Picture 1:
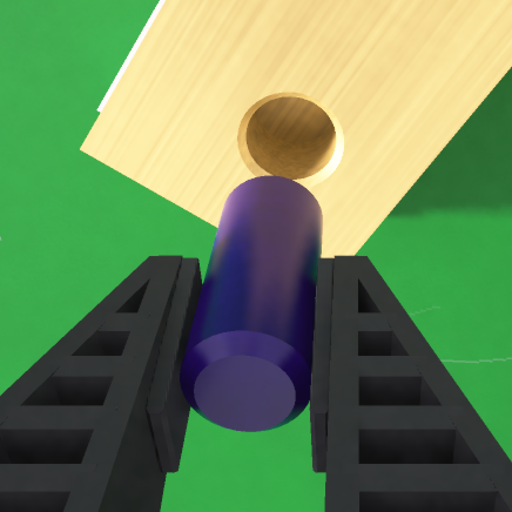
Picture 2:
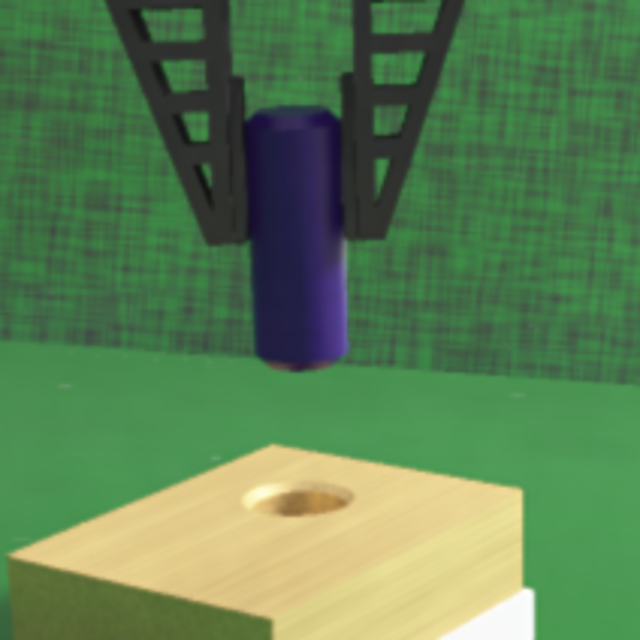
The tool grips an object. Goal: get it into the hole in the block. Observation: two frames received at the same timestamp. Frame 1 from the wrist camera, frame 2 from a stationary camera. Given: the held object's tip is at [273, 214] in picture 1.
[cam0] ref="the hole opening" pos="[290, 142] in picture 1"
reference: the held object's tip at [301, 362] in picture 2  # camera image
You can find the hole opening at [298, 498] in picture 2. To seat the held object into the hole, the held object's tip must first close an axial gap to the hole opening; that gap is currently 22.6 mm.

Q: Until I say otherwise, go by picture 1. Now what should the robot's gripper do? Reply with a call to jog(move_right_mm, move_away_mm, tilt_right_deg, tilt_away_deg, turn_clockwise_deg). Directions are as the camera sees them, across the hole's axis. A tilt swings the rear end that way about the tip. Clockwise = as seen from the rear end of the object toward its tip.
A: jog(1.0, -1.5, 0, 0, 0)
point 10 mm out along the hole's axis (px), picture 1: [286, 168]
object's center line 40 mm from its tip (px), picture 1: [245, 393]
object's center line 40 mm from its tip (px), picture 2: [292, 111]
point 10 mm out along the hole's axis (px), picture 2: [296, 440]
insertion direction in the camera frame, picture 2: [0.04, 0.93, 0.36]
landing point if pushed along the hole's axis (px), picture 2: [306, 495]
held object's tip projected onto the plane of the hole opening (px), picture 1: [284, 149]
